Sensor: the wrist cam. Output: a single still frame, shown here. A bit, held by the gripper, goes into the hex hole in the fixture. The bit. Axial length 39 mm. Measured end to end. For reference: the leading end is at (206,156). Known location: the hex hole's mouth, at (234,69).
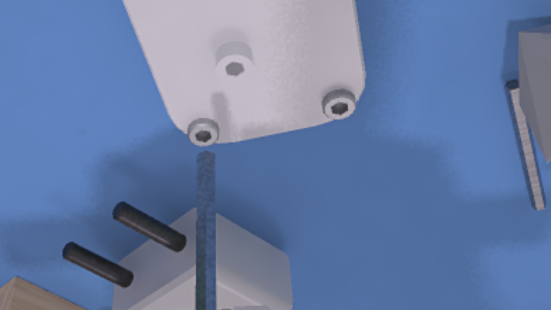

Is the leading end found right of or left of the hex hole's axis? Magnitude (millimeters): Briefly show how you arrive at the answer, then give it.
Leading end at (206,156), hex hole at (234,69)
Gap along the axis ≈ 25.3 mm
Pushed straight in, it lands at (204,49)
Its miss has a component of 29.7 px left
Scale that way ≈ 5.86 px/mm
Offset = 29.7 / 5.86 = 5.1 mm
Final answer: Left, 5.1 mm
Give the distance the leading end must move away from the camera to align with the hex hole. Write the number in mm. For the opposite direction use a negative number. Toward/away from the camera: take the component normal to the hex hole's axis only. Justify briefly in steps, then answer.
Leading end at (206,156), hex hole at (234,69)
Gap along the axis ≈ 25.3 mm
Pushed straight in, it lands at (204,49)
Its miss has a component of 22.6 px closer to the camera
Scale that way ≈ 4.6 px/mm
Offset = 22.6 / 4.6 = 4.9 mm
Final answer: 4.9
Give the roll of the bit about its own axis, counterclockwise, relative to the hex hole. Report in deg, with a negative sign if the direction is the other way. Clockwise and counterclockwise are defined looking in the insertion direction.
-13
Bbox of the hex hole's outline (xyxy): [225, 62, 243, 76]
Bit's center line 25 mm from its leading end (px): (206,296)
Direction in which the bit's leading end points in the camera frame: [0.06, -0.77, 0.64]
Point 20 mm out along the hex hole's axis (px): (239,152)
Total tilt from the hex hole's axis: 1 deg
